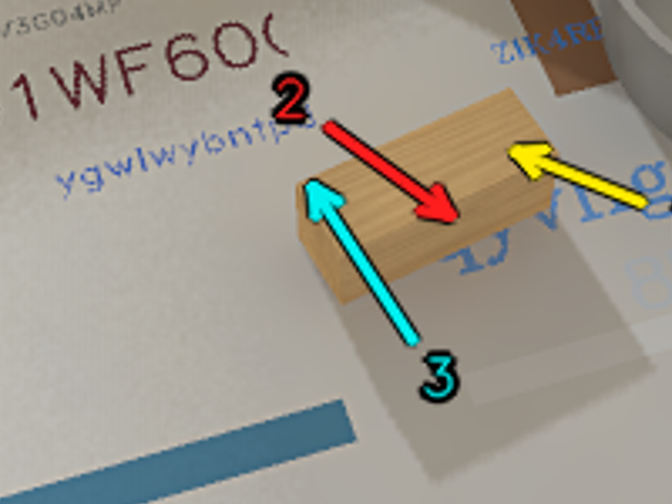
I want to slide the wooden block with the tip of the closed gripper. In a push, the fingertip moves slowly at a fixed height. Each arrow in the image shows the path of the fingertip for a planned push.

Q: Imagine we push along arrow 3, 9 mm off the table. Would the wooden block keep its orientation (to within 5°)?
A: No.
